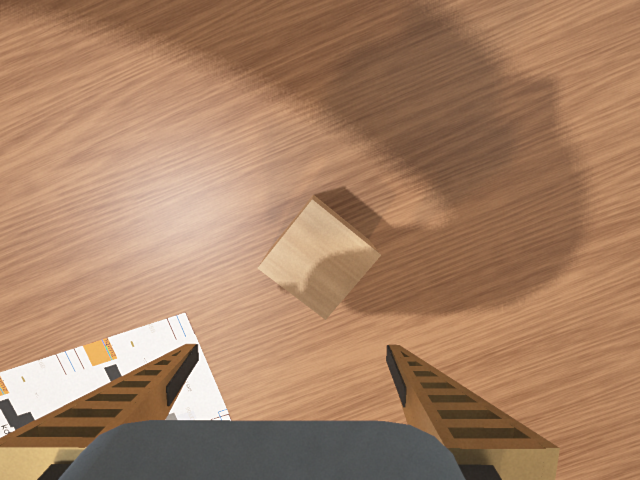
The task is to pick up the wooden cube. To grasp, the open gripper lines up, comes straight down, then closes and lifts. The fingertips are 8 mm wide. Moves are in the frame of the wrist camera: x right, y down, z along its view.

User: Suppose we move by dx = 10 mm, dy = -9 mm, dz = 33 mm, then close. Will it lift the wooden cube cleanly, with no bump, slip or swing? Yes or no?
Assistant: No

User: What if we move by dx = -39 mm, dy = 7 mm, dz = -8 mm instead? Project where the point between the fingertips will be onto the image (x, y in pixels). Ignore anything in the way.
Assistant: (198, 376)

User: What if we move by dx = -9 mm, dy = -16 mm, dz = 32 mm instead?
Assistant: (279, 302)
